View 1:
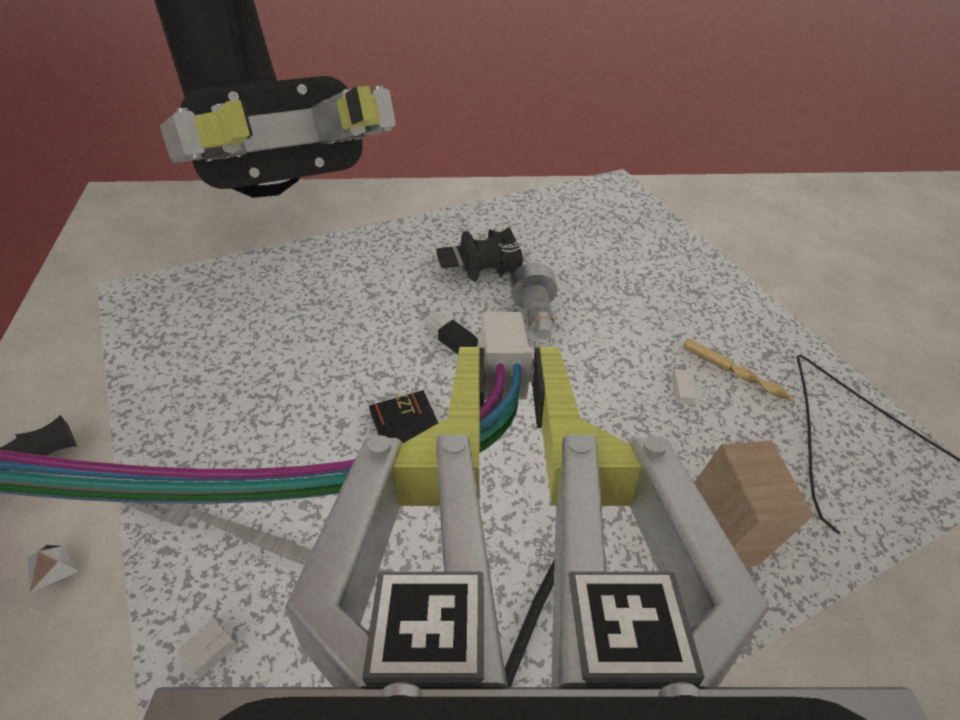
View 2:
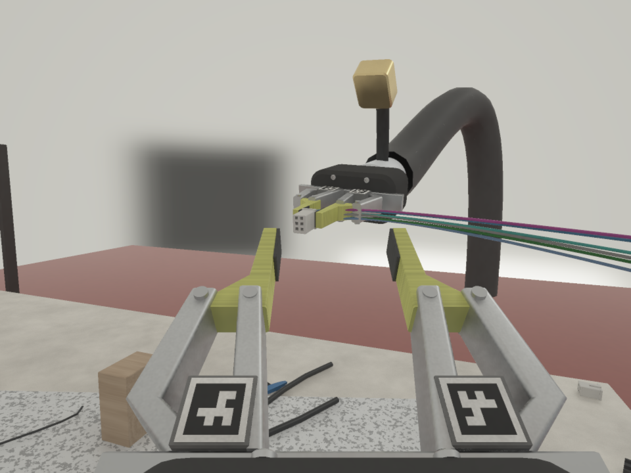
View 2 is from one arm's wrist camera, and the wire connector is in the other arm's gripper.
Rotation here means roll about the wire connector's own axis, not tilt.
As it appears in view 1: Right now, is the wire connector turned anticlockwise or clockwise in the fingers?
clockwise

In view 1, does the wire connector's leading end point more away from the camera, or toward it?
away

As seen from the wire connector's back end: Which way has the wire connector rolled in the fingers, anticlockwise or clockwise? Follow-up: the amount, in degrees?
clockwise, 2 degrees
